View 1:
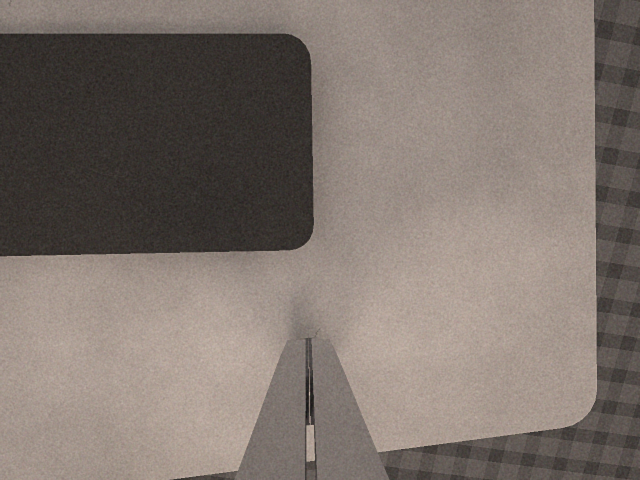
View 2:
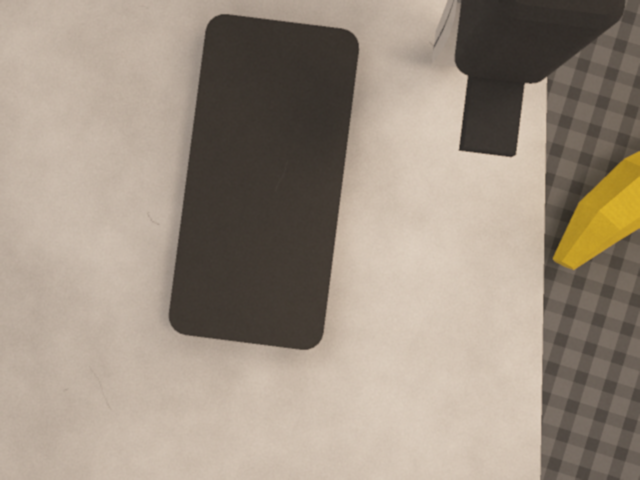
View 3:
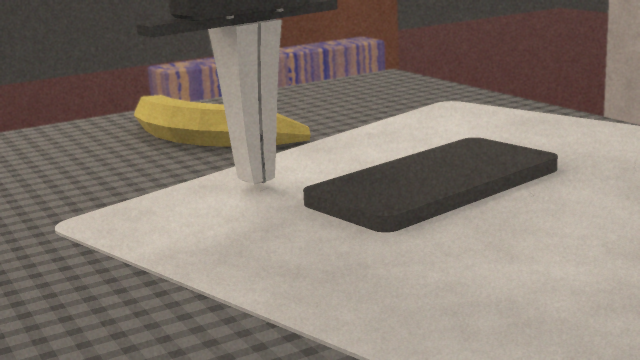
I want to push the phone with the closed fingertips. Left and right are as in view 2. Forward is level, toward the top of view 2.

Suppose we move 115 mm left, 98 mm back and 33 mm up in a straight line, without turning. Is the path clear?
Yes
